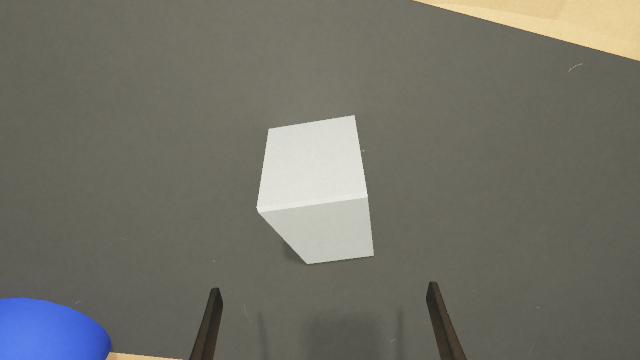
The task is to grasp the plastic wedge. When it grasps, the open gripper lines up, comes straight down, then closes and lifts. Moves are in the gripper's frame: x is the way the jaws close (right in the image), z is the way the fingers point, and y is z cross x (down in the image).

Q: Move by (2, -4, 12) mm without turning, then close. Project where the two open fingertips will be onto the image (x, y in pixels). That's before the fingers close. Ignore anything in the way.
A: (232, 258) and (428, 252)

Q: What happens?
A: The fingers miss it, and close on air.

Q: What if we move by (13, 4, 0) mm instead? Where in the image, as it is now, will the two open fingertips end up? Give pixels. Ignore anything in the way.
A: (262, 301) and (464, 296)

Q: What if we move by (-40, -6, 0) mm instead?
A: (89, 287) and (301, 281)
